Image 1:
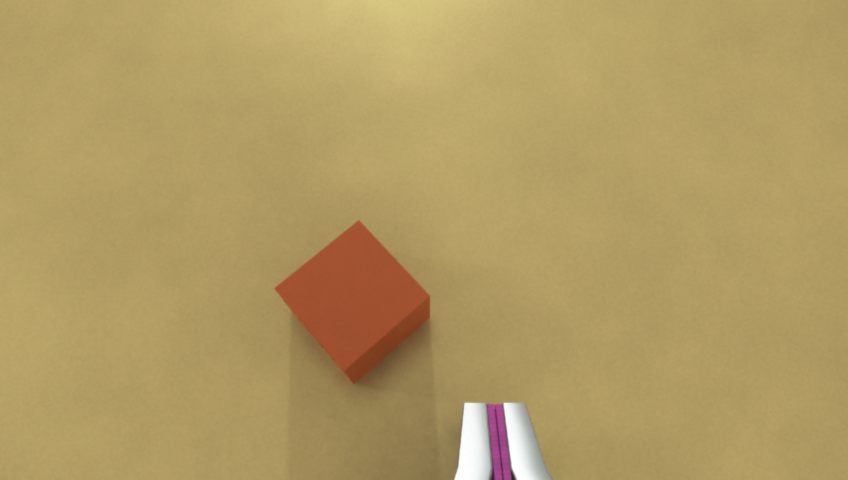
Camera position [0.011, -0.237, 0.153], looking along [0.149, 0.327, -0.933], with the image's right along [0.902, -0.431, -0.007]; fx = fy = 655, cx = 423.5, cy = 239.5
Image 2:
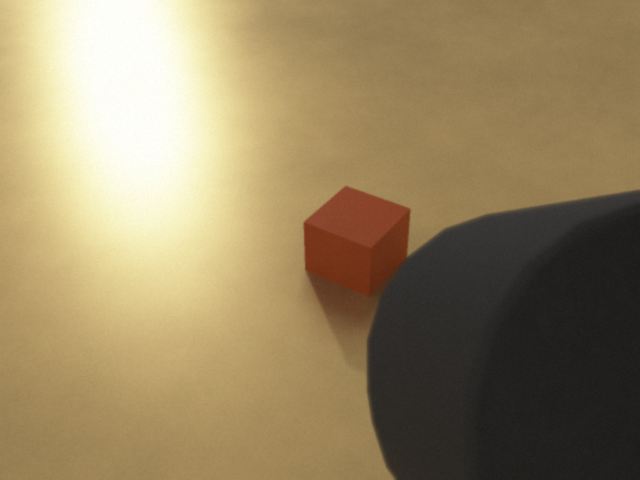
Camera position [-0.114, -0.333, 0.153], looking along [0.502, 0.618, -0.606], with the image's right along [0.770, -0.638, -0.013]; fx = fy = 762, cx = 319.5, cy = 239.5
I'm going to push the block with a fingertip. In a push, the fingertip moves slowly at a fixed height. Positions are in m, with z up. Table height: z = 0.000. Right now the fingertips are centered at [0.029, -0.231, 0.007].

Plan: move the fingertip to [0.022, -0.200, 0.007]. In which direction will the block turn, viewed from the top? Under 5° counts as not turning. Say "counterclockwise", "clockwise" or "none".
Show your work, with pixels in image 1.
The push goes from [492, 431] to [401, 317].
In image 1, it goes mostly up.
The center of mass is at [356, 303].
The push's line passes right of the center of mass.
Pushing up, right of the center of mass, turns it counterclockwise.
Answer: counterclockwise
